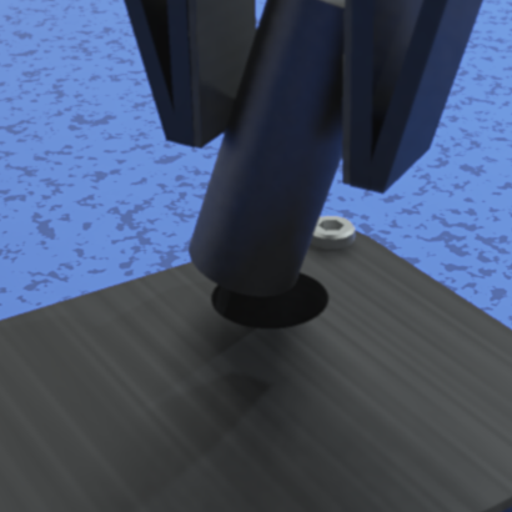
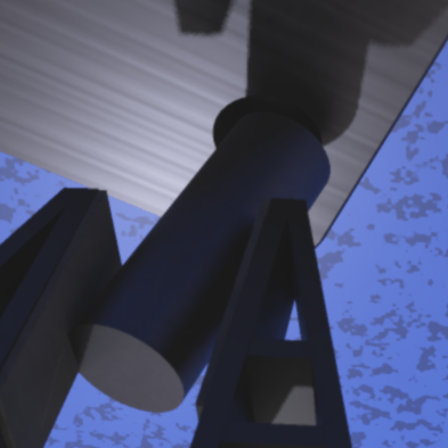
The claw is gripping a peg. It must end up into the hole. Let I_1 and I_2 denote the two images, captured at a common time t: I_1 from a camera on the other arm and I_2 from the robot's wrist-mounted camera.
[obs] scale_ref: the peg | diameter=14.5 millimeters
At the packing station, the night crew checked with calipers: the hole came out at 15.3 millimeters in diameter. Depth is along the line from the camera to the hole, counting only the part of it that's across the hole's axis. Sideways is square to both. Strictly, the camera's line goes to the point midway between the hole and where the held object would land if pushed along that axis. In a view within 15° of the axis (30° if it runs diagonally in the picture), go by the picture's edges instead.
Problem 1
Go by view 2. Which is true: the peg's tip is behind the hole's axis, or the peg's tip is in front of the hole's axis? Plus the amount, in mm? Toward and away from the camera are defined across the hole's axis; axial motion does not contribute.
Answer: 2.5 mm in front
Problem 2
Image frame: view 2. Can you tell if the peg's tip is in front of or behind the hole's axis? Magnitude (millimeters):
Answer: 2.5 mm in front
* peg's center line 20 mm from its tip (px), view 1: (289, 127)
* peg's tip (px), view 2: (281, 155)
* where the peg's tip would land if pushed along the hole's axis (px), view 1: (243, 296)
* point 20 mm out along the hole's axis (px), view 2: (237, 232)
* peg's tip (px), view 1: (243, 261)
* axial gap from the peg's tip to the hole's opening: 5.3 mm
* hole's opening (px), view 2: (267, 141)
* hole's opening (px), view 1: (270, 297)
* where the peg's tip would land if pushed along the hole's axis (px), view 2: (288, 132)
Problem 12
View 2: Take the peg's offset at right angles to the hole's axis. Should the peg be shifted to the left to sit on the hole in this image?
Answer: Yes
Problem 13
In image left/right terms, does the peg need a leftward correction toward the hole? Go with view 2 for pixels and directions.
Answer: Yes
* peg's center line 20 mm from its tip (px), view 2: (209, 253)
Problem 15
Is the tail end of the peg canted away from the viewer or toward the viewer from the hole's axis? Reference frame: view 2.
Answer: away
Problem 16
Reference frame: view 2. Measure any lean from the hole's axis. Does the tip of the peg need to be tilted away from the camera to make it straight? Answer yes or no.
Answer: yes
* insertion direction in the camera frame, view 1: [-0.02, 0.91, 0.40]
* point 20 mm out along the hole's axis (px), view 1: (271, 156)
